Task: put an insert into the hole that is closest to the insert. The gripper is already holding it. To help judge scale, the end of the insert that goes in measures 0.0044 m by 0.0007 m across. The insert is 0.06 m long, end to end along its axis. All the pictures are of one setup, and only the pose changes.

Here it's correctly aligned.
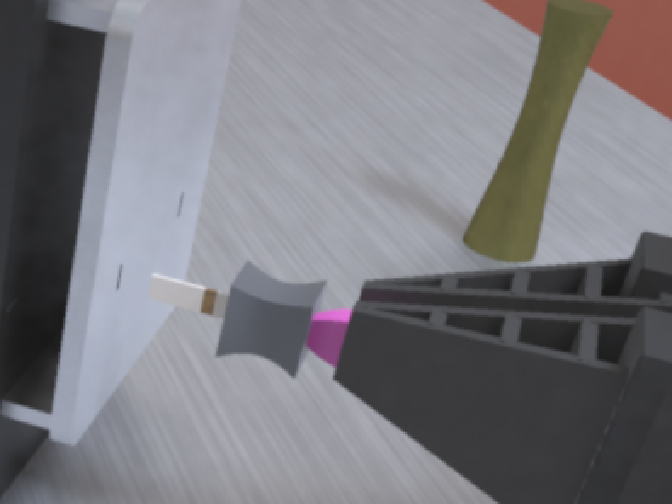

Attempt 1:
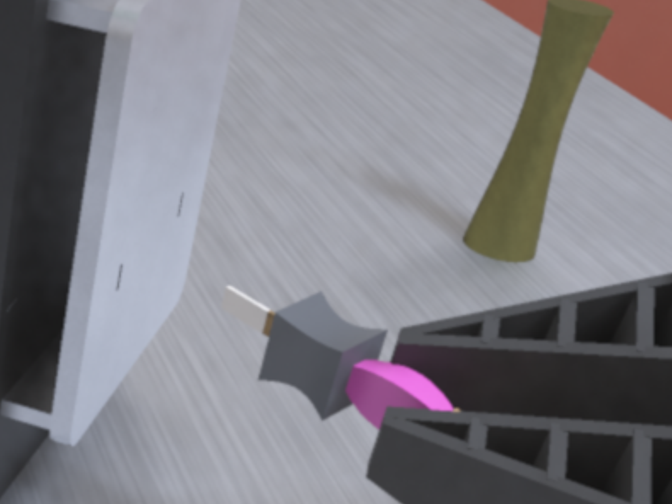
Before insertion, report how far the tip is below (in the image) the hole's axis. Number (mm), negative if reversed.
-1
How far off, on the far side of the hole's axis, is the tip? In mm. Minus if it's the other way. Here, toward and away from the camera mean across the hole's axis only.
4
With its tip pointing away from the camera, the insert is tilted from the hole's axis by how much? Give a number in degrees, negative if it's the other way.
23
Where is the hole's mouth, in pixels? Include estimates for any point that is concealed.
(119,277)
